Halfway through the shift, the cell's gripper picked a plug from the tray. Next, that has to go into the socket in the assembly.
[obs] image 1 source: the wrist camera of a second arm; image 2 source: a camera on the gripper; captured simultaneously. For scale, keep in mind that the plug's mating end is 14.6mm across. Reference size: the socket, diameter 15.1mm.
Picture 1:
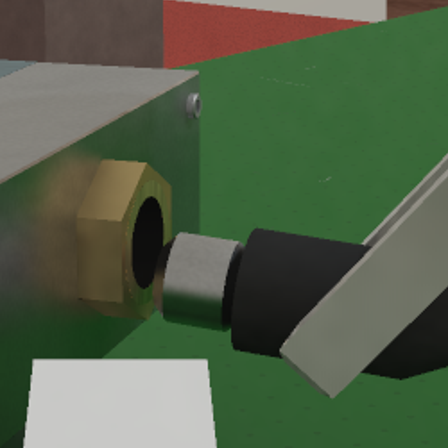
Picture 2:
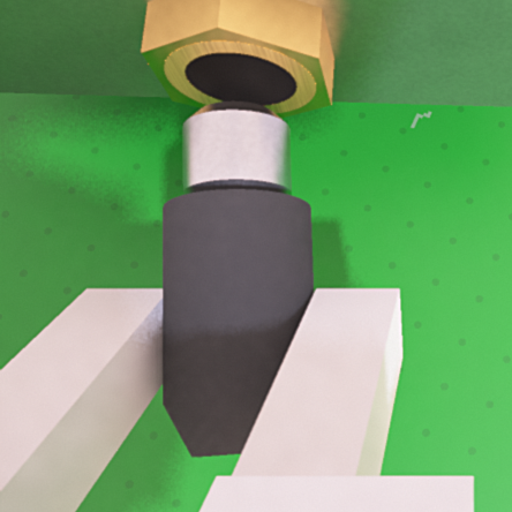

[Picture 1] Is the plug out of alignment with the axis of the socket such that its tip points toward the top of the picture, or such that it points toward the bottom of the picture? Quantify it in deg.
up, 4 deg

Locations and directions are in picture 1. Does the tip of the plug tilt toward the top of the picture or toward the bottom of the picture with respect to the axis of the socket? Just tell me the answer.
up

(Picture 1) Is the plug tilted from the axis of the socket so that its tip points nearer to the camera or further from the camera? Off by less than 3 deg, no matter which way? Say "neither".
nearer

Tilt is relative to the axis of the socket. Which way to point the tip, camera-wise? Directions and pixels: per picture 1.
Away from the camera.
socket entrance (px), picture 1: [147, 242]
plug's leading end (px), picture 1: [161, 275]
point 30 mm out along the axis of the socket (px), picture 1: [328, 259]
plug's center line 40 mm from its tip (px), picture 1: [409, 316]
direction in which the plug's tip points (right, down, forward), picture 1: [-0.96, -0.17, 0.24]
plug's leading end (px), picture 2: [237, 114]
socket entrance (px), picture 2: [241, 80]
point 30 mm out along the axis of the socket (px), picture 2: [221, 289]
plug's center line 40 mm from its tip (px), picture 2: [242, 396]
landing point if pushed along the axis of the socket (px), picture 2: [238, 96]
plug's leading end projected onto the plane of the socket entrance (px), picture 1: [144, 273]

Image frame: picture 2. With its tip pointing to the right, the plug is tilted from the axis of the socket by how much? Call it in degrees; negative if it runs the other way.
-6

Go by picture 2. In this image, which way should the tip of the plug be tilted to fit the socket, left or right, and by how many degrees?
Right, 6 degrees

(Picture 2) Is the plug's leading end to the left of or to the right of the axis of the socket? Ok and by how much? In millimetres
left, 0.2 mm
